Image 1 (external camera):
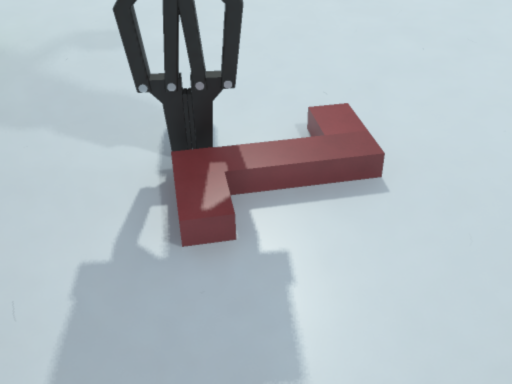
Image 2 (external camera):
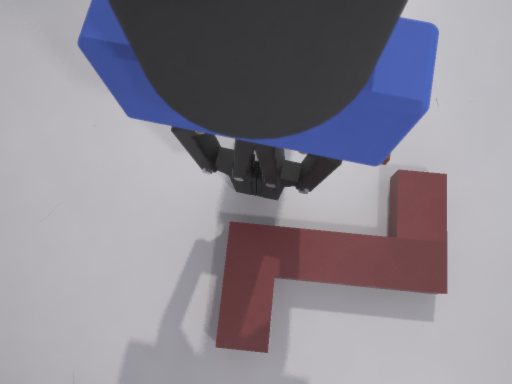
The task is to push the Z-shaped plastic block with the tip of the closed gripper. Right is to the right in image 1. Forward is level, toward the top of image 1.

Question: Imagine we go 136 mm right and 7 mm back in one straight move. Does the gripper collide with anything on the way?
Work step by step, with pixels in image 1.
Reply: Path of the gripper's tip: (192, 147) to (428, 149)
Height above the table: 4 mm to 4 mm
After 61 mm, a finger hits the Z-shaped plastic block at (320, 127).
Answer: Yes
